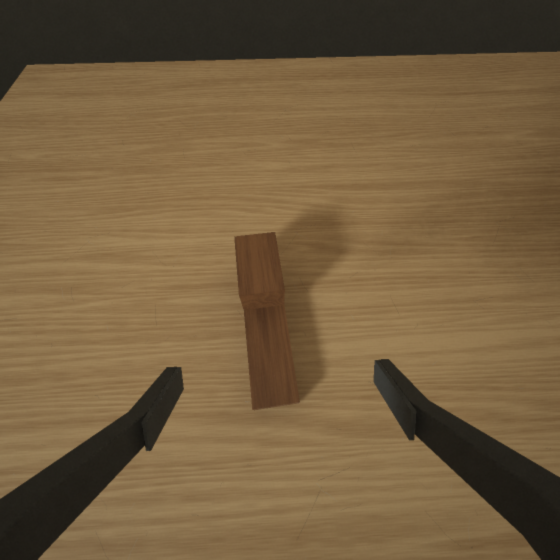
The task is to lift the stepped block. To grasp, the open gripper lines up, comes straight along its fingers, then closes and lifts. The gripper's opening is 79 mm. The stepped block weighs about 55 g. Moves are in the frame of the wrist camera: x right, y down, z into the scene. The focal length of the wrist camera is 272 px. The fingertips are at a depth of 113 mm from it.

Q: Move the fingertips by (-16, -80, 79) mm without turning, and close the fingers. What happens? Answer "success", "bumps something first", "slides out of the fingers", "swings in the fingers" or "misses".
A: misses

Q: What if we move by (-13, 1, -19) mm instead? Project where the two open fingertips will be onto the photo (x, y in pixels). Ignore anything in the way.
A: (125, 401) and (355, 393)

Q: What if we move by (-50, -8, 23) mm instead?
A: (100, 345) and (258, 339)

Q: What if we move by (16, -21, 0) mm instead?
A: (222, 327) and (412, 321)

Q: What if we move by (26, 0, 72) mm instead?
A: (259, 339) and (375, 335)
